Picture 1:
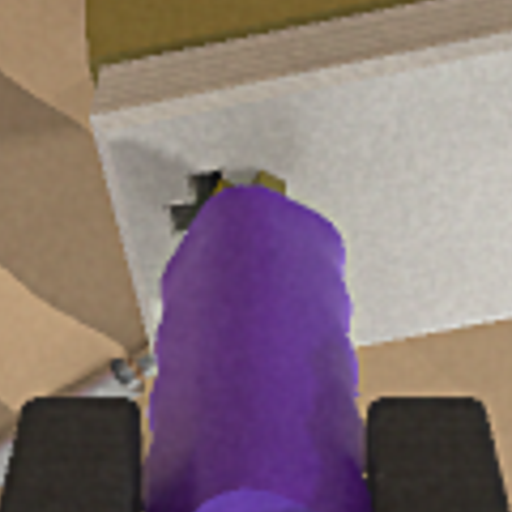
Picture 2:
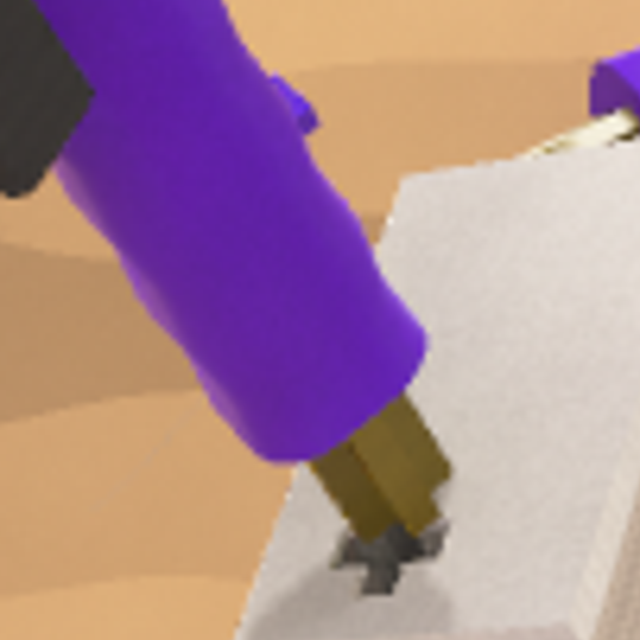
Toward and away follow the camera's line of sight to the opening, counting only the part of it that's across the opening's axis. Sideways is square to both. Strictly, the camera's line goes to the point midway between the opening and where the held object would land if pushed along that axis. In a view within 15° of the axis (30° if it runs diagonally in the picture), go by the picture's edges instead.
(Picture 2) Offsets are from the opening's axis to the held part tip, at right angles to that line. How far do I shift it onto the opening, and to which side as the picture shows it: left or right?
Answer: 2.6 mm to the left

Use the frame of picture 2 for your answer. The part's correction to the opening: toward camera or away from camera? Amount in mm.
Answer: Toward camera, 3.0 mm.
